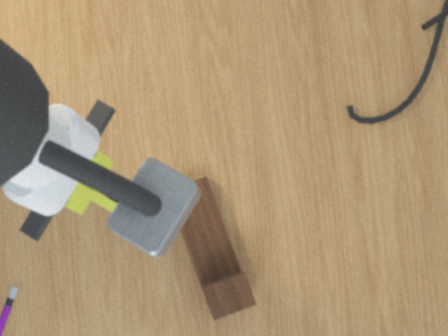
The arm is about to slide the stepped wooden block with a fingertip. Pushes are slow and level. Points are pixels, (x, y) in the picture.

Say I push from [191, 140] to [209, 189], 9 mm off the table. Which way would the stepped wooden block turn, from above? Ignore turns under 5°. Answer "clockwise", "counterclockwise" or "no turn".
no turn
